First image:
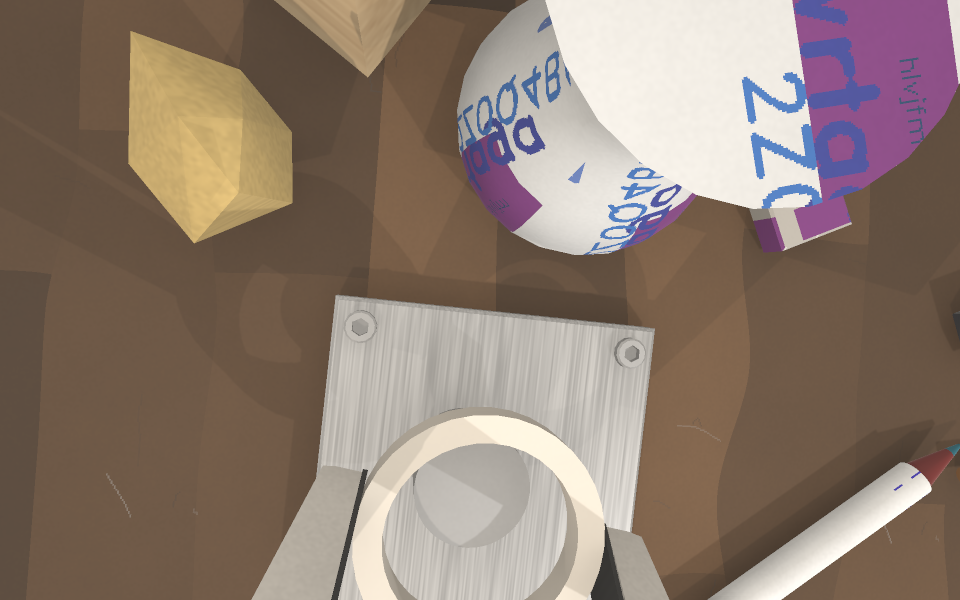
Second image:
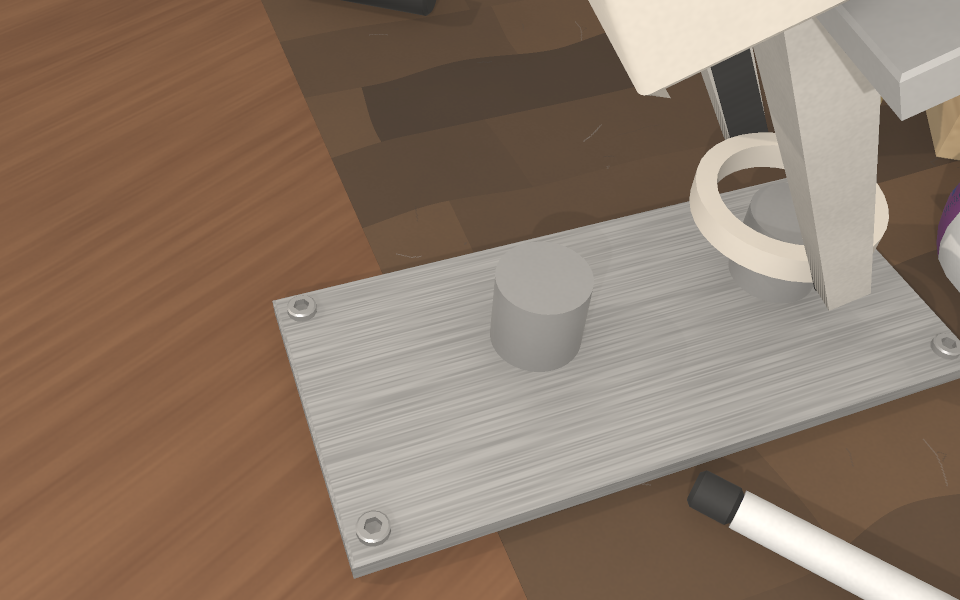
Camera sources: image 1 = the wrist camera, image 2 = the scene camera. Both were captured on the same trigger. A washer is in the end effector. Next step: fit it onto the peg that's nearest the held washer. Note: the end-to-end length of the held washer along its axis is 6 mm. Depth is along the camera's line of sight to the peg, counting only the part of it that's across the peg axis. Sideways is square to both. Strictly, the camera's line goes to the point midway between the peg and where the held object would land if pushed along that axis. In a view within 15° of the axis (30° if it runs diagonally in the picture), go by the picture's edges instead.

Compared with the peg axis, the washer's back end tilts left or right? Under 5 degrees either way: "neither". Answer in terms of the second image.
neither

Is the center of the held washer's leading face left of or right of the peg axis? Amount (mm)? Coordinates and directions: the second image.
2.6 mm left

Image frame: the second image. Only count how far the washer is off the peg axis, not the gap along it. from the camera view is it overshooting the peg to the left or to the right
to the left

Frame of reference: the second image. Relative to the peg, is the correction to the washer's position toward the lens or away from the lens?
Away from the lens
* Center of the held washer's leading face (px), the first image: [476, 525]
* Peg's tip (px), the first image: [472, 489]
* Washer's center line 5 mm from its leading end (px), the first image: [481, 538]
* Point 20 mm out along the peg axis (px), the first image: [489, 541]
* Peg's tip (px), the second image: [796, 213]
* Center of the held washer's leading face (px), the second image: [782, 214]
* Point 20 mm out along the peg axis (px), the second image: [827, 141]
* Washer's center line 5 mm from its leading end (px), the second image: [789, 197]
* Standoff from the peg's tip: 2.1 mm
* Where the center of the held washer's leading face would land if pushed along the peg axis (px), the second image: [779, 221]
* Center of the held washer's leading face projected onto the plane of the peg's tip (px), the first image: [475, 520]

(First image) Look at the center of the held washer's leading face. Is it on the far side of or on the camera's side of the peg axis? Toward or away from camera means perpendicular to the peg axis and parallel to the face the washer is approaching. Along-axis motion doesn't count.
Far side

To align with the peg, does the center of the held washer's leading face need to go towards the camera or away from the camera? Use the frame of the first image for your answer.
Towards

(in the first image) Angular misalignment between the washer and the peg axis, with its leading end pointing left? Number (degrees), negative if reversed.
0
